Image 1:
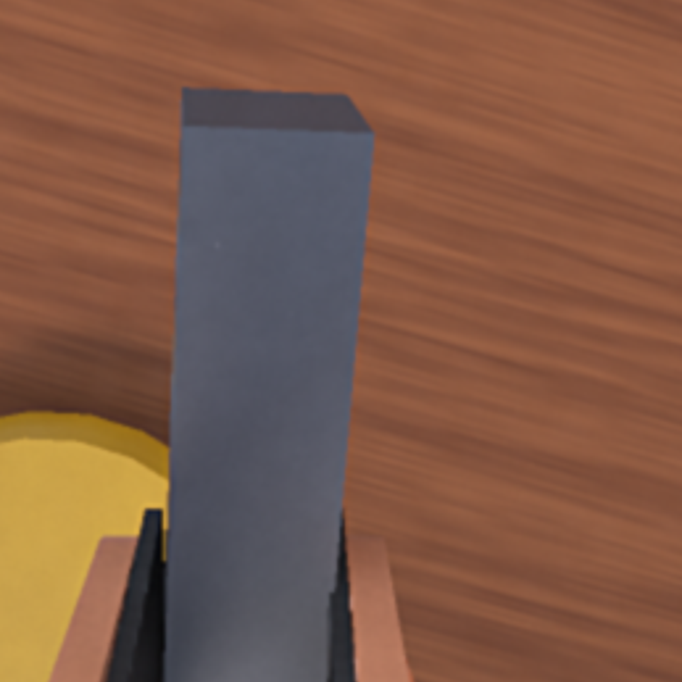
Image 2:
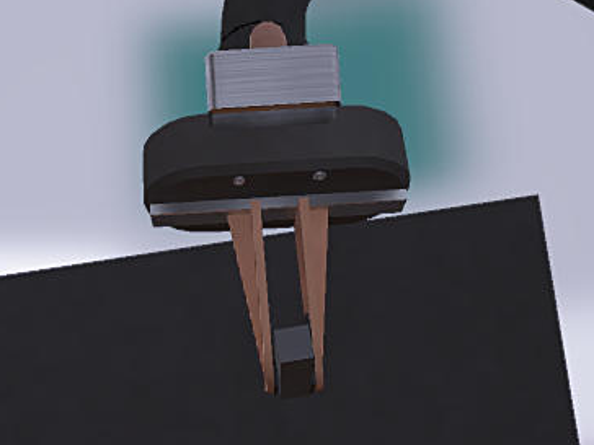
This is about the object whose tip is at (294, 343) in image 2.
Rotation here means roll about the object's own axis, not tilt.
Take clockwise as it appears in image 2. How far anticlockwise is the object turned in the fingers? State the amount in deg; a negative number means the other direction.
+6
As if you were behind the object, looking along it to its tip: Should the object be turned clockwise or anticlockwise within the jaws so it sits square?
anticlockwise
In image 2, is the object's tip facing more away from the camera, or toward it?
toward
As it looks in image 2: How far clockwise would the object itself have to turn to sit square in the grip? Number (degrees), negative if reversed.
+6
